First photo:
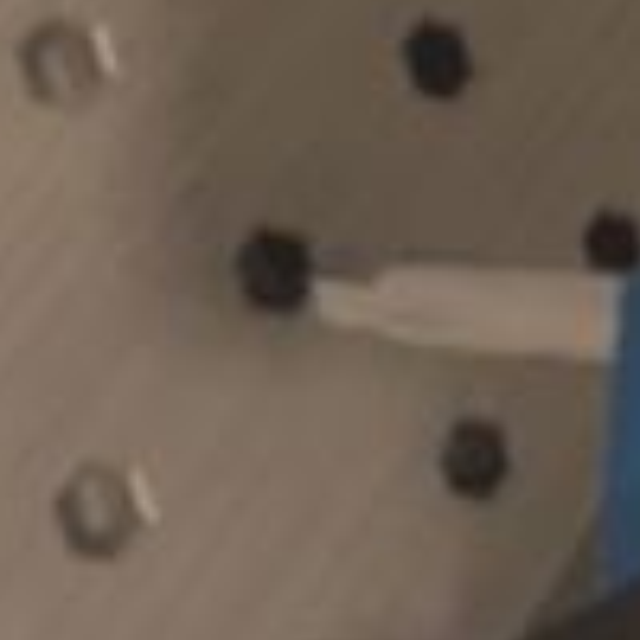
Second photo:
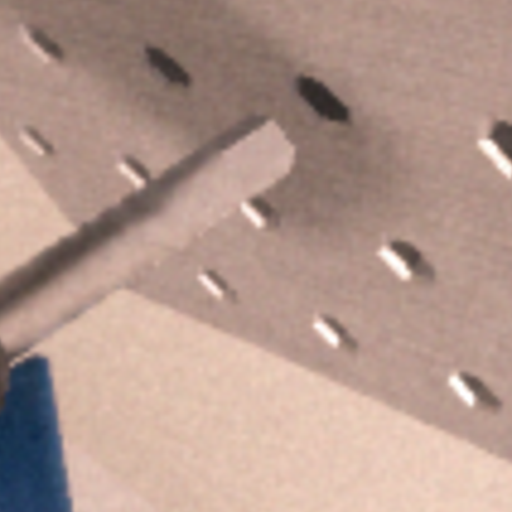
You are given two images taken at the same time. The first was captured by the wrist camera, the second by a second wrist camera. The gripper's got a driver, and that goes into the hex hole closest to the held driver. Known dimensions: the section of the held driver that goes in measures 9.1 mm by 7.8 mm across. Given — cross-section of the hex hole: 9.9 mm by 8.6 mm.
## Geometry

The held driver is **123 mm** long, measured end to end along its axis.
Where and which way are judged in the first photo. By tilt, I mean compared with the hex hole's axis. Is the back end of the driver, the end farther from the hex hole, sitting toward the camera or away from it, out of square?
Away from it

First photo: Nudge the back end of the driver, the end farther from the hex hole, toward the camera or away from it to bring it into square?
Toward the camera

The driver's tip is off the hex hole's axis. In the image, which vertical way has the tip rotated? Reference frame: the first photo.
Up

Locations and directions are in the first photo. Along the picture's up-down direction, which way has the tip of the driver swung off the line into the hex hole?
Upward

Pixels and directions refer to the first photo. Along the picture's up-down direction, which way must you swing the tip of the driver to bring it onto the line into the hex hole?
Downward

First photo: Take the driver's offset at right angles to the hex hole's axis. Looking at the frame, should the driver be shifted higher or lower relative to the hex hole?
Higher

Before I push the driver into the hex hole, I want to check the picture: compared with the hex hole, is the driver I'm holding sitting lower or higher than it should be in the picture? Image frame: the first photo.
lower
